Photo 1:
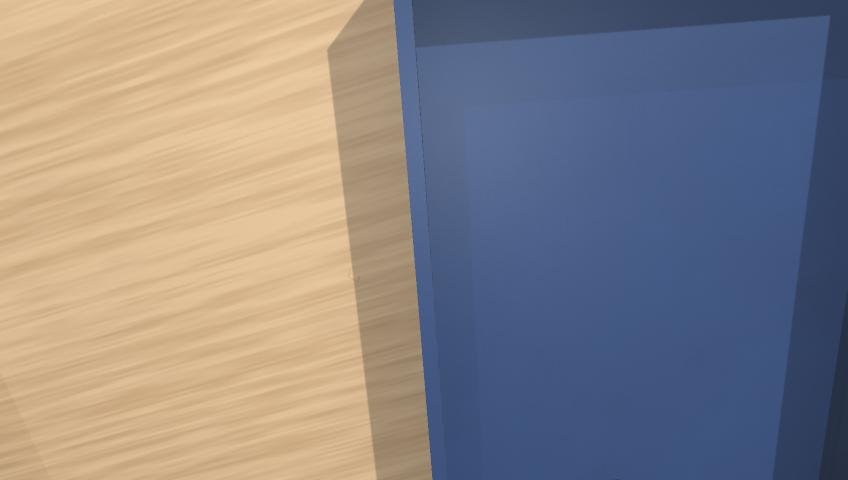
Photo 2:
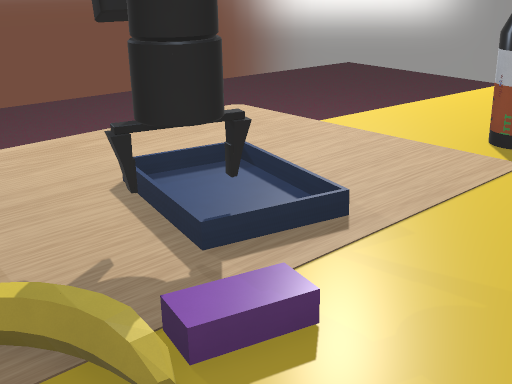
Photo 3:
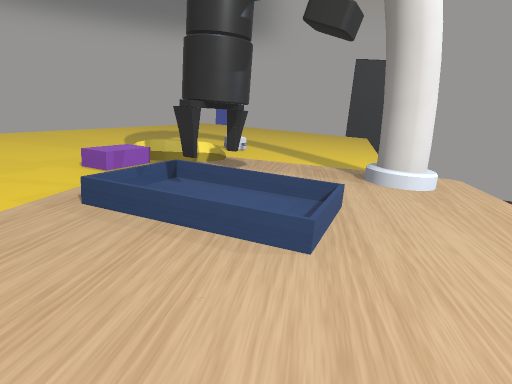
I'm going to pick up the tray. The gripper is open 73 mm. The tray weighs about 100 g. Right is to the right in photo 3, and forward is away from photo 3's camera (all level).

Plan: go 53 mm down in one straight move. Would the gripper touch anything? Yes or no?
Yes
